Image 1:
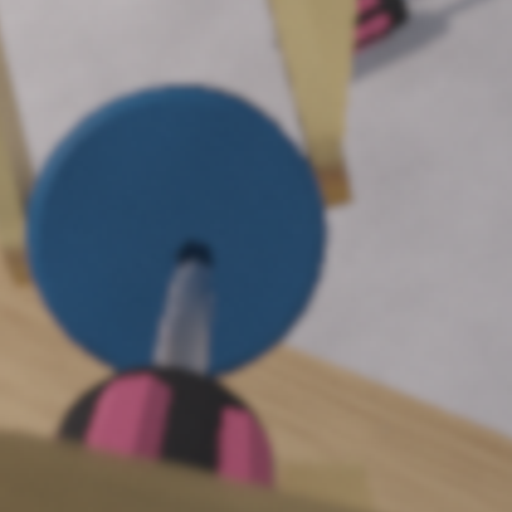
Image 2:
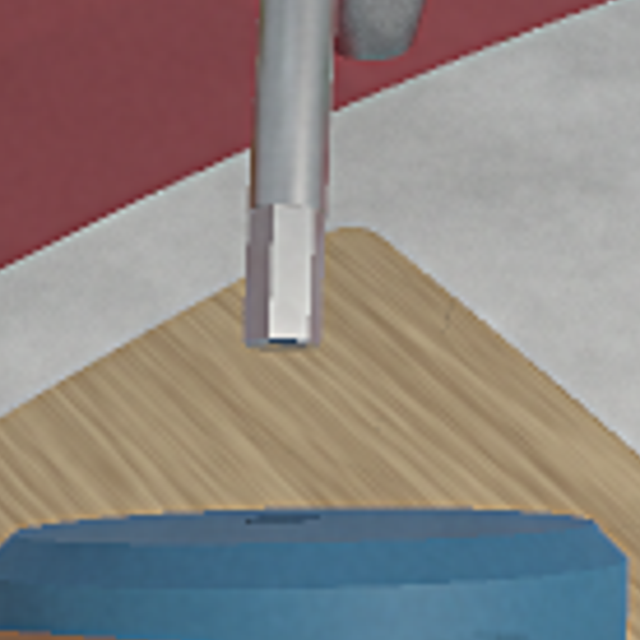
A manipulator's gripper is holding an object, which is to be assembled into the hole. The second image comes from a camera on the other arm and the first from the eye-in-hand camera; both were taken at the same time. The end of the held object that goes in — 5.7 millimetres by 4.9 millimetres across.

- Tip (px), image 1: [194, 279]
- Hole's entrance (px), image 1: [193, 258]
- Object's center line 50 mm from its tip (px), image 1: [176, 386]
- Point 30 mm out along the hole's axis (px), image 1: [188, 289]
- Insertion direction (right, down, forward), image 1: [-0.02, -0.28, 0.96]
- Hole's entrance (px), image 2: [282, 519]
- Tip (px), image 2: [281, 348]
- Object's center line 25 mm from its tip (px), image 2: [297, 22]
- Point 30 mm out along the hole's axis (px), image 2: [280, 103]
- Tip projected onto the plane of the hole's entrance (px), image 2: [283, 518]
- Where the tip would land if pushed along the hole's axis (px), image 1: [196, 267]
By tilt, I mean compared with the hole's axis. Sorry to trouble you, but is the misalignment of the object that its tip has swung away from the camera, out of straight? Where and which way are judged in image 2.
No
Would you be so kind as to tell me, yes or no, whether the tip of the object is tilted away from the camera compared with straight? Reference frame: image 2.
No
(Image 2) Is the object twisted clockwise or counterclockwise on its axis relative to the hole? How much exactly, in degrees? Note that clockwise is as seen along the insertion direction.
Can't tell exactly from this view: probably between 28° clockwise and 0°. I'd look again from closer, or from another side.
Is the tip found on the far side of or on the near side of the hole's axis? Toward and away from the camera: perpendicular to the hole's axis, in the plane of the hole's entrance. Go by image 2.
Far side
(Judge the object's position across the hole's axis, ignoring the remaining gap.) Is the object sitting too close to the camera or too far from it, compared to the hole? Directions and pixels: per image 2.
Too far
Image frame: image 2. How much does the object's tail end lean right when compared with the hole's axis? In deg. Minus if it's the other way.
2
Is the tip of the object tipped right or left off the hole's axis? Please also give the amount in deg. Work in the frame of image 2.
Left, 2°
